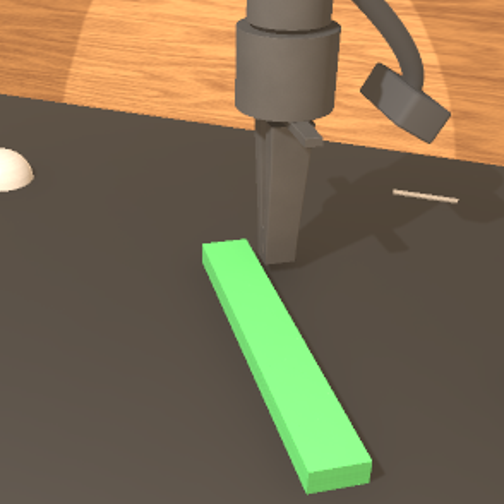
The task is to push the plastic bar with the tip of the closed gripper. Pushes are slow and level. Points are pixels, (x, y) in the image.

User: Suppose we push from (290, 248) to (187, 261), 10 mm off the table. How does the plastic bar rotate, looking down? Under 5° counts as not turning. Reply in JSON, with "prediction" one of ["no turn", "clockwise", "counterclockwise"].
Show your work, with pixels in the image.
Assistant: In the image, it goes mostly left.
The center of mass is at (270, 341).
The push's line passes above the center of mass.
Pushing left, above the center of mass, turns it counterclockwise.
Answer: {"prediction": "counterclockwise"}
